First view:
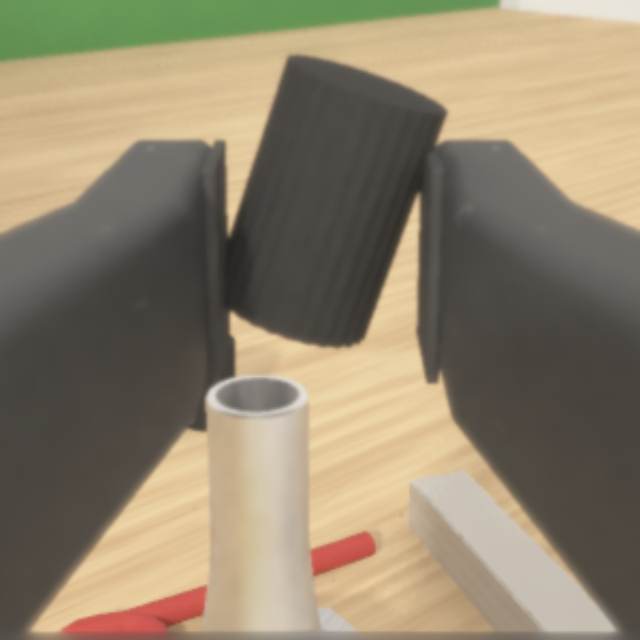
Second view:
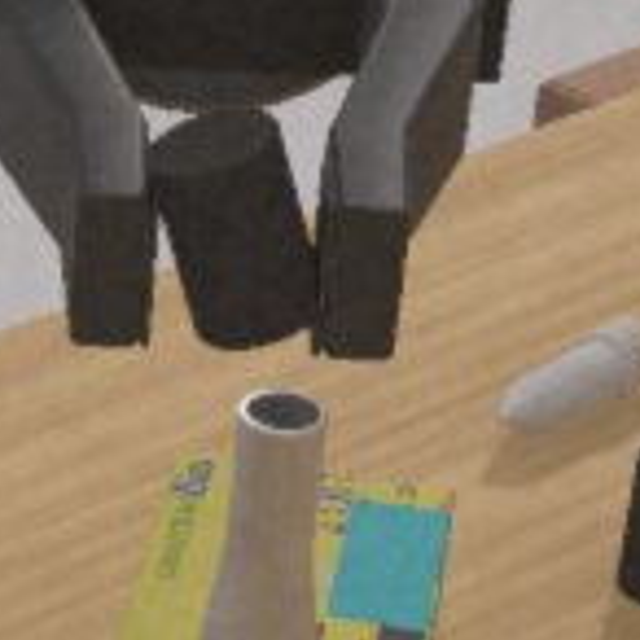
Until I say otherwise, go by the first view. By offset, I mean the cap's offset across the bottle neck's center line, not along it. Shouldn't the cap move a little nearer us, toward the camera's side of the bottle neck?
No
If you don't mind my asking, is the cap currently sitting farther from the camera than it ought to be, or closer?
closer
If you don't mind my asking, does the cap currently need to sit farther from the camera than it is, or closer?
farther
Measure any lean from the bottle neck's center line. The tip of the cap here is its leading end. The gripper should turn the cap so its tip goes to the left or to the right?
So the tip goes to the right.
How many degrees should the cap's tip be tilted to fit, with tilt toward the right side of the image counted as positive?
18.4°
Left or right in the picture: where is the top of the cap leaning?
Right
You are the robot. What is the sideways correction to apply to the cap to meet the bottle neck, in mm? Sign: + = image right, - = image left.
-3.8 mm
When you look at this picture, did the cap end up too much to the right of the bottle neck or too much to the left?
right
